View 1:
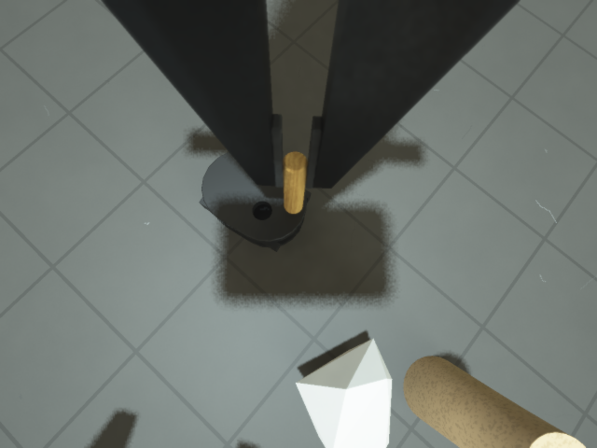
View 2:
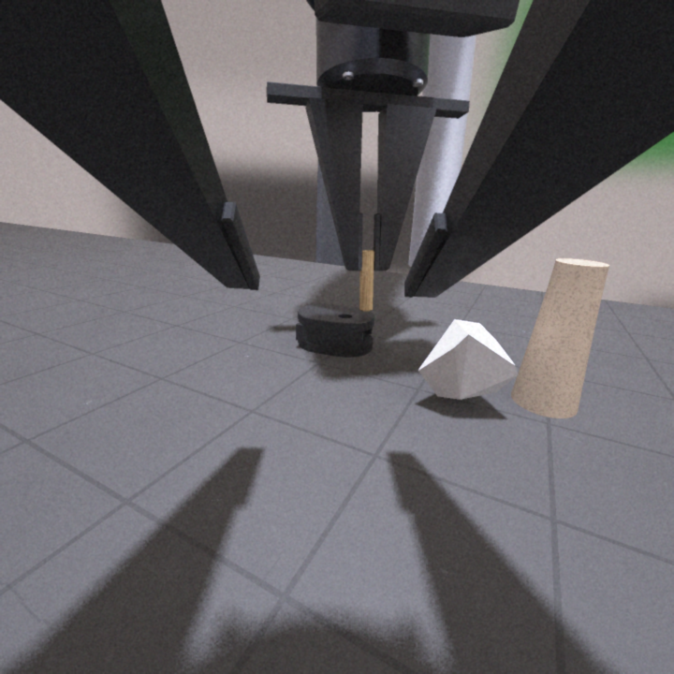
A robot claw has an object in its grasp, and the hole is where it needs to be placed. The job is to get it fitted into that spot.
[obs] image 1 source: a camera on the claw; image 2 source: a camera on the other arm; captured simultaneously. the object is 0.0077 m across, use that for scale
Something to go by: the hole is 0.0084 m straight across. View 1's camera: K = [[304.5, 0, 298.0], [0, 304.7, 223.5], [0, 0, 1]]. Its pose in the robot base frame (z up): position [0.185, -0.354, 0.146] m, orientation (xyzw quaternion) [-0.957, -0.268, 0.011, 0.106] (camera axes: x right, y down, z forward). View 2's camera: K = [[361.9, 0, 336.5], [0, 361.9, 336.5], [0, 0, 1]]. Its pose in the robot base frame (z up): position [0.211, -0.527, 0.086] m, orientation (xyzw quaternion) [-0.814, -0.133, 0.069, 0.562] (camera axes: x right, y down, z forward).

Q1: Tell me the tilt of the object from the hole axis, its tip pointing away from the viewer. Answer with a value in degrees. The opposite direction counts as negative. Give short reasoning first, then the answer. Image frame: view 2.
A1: If it were straight, the object would be seen about 73° from end-on
It's seen about 81° from end-on
Its top leans 81 - 73 = 8° away from the viewer, so its tip points toward the viewer
So: -8

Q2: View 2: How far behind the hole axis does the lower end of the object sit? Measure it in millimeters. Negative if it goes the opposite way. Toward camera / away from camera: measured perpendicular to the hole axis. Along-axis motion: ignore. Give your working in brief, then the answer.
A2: View 2: tip at (365, 310), hole at (345, 316)
View 1: tip at (293, 205), hole at (262, 210)
Let g be the gap along the axis, d the offset away from view 2's camera, and s the offset to the right in view 2
s ≈ 12.1 mm
In view 2 it looks 4.1 mm out along the axis: 0.95 g + 0.3 d - 0.01 s = 4.1
In view 1 it looks -1.9 mm out along the axis: 0.26 g + 0.78 d - 0.57 s = -1.9
Solving: g = 2.7 mm, d = 5.5 mm
So: +5.5

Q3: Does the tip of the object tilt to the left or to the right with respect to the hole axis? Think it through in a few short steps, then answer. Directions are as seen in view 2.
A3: Tip at (365, 310)
30 mm back along its center line: (367, 258)
If it were straight, that would be at (369, 259)
The difference has a component of 2.3 px to the left
At about 1.75 px/mm, that's 2.3 / 1.75 = 1.3 mm
Its top leans asin(1.3 / 30) = 2° that way, so its tip points to the right
So: right
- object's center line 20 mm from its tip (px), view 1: (294, 183)
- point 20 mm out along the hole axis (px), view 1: (257, 196)
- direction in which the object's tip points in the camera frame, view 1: [-0.03, 0.34, 0.94]
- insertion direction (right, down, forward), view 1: [-0.04, 0.21, 0.98]
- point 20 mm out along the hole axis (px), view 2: (346, 282)
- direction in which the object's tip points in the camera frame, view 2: [0.00, 0.97, 0.23]
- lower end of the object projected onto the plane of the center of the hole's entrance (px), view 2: (365, 314)
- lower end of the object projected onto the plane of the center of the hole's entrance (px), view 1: (293, 207)

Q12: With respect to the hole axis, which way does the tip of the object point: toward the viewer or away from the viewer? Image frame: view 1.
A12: toward

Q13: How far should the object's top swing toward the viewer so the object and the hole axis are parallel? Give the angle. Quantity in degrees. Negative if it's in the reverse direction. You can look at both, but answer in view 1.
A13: +8
